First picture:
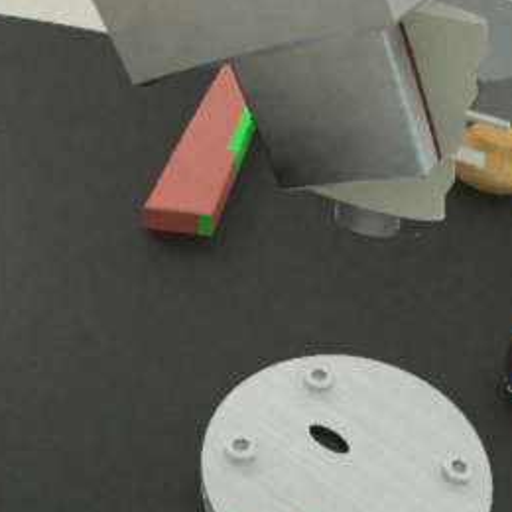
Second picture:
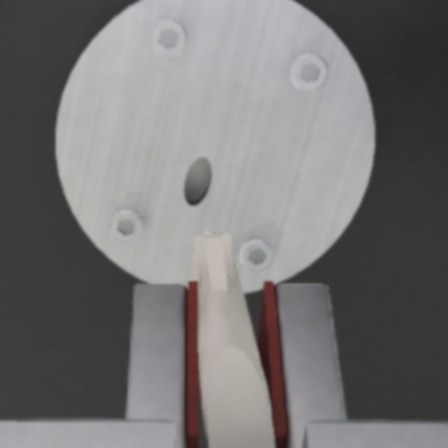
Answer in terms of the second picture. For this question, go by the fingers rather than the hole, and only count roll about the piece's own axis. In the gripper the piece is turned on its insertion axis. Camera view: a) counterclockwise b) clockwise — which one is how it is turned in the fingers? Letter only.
a

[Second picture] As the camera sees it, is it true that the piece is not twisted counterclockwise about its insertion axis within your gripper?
No

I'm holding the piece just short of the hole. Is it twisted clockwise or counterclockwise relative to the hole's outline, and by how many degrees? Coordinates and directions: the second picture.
Counterclockwise, 21 degrees.

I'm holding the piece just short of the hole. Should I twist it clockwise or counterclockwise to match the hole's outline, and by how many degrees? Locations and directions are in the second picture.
Clockwise, 21 degrees.

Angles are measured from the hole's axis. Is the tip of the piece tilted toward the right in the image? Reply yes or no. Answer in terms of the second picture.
no

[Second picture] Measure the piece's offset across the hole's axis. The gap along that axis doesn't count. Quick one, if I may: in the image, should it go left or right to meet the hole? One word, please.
left

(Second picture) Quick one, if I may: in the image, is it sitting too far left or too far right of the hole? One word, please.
right

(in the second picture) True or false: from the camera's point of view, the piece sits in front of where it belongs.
False

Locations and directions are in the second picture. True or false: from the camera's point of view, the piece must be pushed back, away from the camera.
False
